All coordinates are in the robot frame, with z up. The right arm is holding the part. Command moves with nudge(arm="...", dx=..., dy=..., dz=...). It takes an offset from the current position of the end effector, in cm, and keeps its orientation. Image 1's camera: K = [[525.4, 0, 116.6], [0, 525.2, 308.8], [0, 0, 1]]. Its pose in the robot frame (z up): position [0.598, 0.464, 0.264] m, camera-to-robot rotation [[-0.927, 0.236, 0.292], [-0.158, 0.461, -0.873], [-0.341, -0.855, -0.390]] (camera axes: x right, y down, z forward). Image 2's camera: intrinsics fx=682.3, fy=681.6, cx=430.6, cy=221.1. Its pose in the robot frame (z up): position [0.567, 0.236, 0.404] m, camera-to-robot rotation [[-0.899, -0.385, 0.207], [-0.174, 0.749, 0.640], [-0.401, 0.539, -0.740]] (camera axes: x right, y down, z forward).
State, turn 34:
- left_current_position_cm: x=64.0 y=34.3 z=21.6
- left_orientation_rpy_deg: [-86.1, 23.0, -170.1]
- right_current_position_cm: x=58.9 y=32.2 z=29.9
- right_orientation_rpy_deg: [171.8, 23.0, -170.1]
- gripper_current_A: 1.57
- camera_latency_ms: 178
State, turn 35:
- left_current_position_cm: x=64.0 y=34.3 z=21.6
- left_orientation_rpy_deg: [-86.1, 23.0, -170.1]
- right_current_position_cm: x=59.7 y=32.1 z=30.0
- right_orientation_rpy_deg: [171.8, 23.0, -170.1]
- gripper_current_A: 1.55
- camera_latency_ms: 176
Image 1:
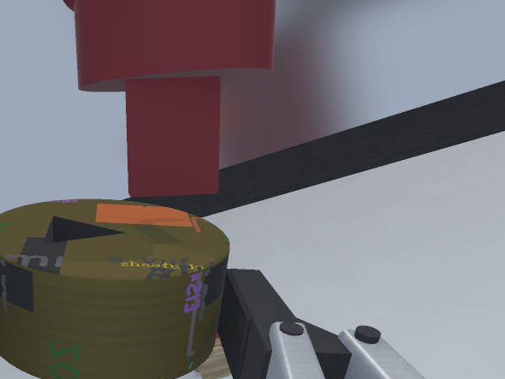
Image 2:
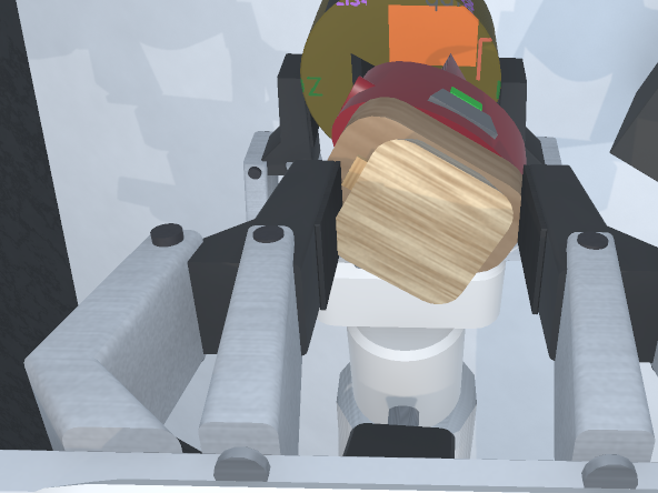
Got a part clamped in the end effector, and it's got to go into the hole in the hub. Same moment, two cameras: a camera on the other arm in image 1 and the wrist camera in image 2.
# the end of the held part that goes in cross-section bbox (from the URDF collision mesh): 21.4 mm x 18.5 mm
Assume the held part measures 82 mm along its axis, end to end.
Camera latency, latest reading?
176 ms
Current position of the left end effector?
x=64.0 y=34.3 z=21.6
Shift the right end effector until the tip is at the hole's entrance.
nudge(arm="right", dx=2.4, dy=0.7, dz=0.0)
